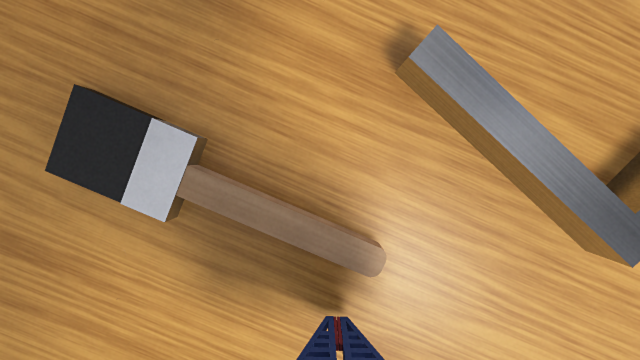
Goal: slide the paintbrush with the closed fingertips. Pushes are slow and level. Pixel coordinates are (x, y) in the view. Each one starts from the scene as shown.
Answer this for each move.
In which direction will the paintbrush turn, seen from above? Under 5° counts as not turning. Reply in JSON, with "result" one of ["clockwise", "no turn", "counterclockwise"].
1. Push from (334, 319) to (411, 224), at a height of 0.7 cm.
{"result": "counterclockwise"}
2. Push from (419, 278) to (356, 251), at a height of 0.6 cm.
{"result": "no turn"}
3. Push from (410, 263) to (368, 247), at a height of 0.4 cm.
{"result": "no turn"}
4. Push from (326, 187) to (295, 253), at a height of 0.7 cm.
{"result": "clockwise"}
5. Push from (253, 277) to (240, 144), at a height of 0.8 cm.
{"result": "counterclockwise"}
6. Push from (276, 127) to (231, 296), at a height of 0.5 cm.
{"result": "clockwise"}
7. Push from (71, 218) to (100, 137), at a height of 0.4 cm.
{"result": "clockwise"}
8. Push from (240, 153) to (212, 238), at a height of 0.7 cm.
{"result": "clockwise"}
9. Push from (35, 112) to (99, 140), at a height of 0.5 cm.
{"result": "no turn"}
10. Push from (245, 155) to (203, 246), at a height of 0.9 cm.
{"result": "clockwise"}
